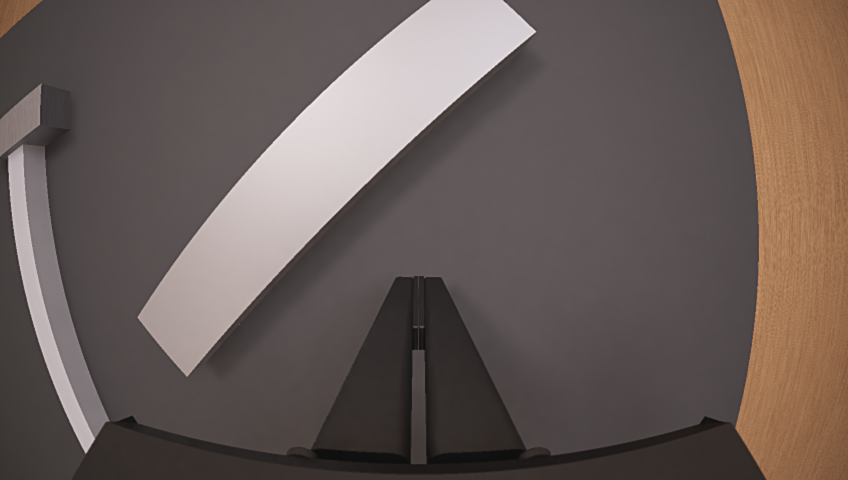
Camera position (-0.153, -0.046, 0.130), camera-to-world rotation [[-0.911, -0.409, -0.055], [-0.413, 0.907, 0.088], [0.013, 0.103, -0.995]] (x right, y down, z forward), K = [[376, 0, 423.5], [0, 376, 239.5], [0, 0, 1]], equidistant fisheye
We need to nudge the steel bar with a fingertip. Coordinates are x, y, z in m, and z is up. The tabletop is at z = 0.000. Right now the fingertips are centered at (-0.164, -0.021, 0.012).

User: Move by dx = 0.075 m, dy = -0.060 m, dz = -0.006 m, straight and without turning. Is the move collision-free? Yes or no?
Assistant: No

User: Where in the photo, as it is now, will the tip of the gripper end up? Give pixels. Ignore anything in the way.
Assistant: (296, 42)

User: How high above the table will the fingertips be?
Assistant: 0.006 m

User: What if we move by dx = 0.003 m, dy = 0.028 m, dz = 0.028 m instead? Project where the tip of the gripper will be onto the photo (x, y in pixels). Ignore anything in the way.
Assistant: (364, 397)

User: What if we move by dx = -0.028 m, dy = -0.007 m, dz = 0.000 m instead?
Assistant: (504, 301)

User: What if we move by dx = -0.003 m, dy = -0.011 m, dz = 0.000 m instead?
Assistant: (441, 261)

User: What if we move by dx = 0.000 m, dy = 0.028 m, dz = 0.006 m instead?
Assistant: (382, 367)

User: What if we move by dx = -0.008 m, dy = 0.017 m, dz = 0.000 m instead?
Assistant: (420, 341)
